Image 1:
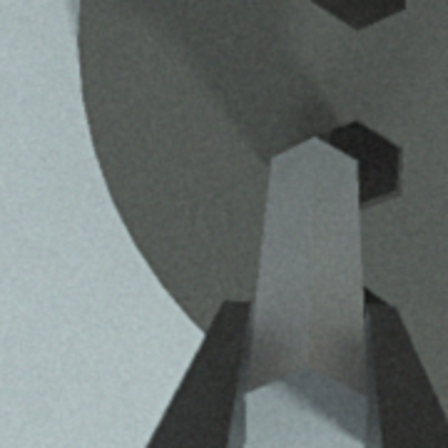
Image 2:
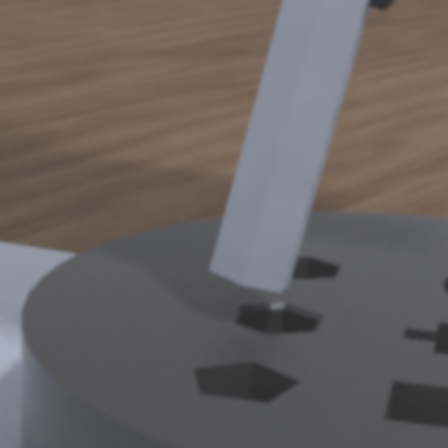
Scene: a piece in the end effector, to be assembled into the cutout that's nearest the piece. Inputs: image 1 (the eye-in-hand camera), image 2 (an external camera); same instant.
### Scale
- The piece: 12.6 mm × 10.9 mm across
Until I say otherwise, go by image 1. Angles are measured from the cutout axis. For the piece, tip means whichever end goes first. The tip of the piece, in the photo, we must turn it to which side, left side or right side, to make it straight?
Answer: right
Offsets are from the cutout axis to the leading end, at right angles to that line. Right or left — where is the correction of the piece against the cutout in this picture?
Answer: Right
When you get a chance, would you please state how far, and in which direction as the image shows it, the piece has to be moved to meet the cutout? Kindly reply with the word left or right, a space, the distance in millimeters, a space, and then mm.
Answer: right 4 mm
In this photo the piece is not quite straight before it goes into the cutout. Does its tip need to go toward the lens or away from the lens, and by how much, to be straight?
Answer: Toward the lens, 10°
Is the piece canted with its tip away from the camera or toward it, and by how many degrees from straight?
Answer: Tip away from the camera, 10°
